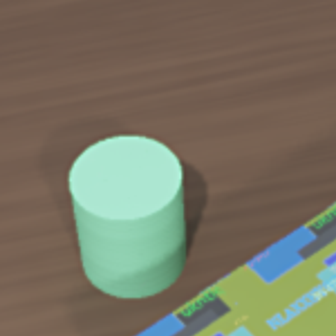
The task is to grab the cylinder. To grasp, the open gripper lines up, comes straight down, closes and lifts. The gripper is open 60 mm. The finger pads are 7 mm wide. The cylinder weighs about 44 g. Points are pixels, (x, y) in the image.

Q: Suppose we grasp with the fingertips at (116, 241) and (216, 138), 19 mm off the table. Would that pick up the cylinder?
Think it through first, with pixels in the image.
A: Way in: a finger hits the cylinder at (117, 201).
Answer: No.
